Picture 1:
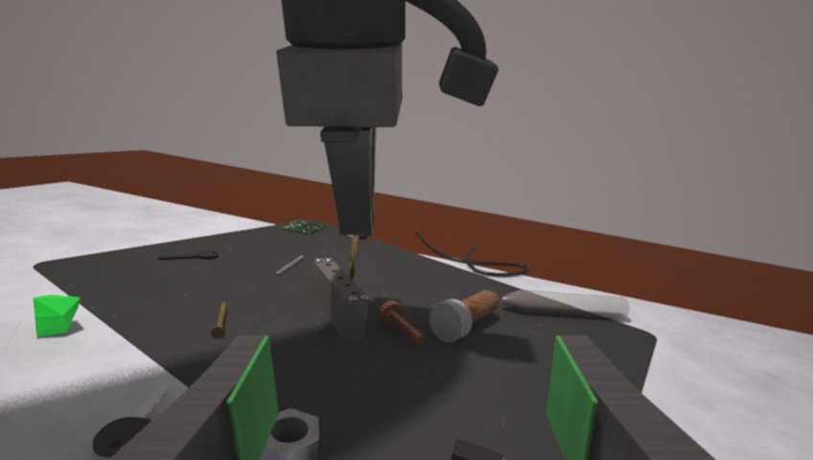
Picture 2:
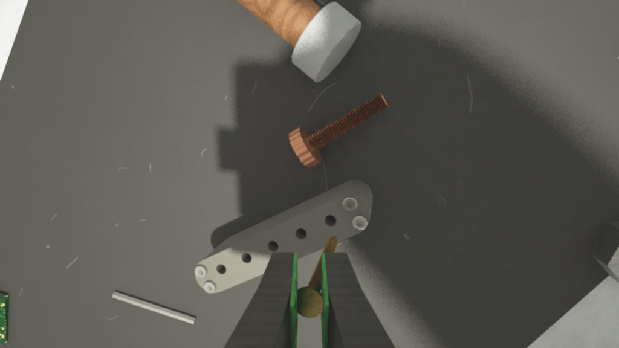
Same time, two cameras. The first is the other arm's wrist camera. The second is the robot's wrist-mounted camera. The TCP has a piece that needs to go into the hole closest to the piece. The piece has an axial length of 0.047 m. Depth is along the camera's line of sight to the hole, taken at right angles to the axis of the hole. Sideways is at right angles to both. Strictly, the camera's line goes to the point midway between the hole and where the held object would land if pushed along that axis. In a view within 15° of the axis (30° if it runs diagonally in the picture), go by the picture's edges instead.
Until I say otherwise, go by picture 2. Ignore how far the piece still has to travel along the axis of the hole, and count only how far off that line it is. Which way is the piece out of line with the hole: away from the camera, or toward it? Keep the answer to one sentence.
It is out of line away from the camera.
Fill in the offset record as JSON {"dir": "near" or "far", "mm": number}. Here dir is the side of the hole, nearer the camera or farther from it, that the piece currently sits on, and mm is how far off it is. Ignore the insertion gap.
{"dir": "far", "mm": 1.5}
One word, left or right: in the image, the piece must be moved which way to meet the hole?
left
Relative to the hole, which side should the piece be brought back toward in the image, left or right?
Left
